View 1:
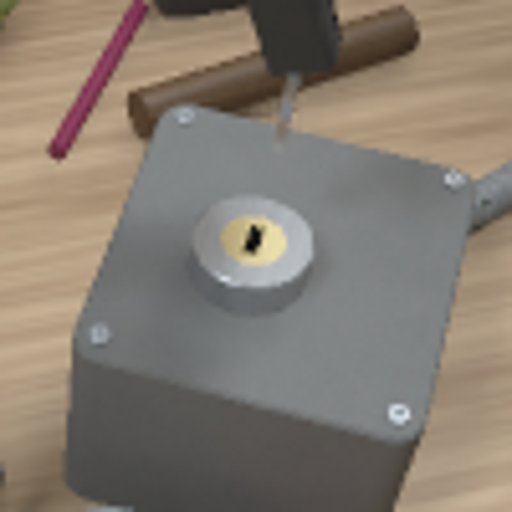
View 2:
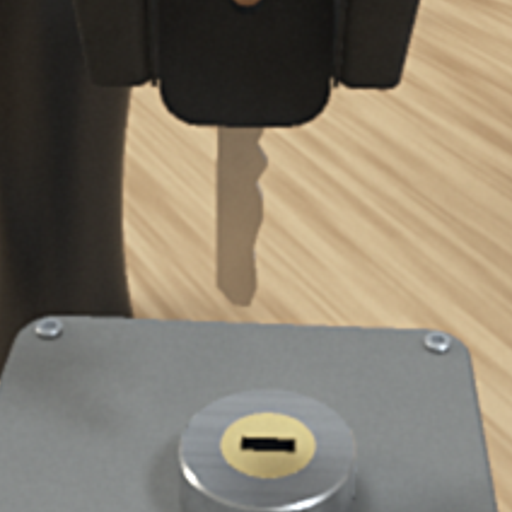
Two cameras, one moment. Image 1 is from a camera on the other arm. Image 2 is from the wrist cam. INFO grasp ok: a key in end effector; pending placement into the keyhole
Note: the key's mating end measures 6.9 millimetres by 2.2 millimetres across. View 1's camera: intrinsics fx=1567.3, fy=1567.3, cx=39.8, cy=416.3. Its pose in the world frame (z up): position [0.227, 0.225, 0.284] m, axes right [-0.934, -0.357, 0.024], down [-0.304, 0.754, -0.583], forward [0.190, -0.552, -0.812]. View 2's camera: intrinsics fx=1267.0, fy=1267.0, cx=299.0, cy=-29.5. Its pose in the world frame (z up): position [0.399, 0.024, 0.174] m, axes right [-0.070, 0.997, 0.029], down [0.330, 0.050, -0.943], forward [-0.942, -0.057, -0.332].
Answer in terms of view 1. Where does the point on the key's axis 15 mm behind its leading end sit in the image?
(291, 86)
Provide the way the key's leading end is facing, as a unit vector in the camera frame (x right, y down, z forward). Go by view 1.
[-0.02, 0.58, 0.81]
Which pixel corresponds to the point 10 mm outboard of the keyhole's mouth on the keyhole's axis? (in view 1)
(260, 205)
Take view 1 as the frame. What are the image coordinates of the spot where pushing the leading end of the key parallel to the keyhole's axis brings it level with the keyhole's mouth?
(262, 227)
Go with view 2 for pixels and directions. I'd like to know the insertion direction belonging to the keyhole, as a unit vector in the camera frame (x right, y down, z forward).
[-0.03, 0.94, 0.33]
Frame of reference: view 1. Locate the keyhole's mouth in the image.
(253, 240)
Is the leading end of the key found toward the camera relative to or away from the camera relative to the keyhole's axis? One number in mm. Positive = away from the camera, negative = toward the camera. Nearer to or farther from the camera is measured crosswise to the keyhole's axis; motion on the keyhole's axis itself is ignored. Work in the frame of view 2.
1.0
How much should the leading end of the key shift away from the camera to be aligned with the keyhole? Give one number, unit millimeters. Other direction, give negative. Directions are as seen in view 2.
-1.0
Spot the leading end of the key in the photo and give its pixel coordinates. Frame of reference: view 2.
(241, 301)
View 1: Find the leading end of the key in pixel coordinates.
(279, 146)
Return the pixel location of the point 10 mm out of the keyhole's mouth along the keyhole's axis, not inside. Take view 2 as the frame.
(269, 383)
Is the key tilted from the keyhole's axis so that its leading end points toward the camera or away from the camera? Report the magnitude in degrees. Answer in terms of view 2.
0°
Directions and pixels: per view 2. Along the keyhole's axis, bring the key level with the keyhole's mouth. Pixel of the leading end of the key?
(239, 439)
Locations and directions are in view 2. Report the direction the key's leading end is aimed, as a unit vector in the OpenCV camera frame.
[-0.03, 0.94, 0.33]
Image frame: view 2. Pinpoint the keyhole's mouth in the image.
(268, 444)
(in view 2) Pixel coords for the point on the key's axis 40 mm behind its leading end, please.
(246, 19)
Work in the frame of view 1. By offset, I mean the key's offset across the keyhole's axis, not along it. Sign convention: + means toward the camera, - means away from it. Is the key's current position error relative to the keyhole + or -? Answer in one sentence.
The error is -.
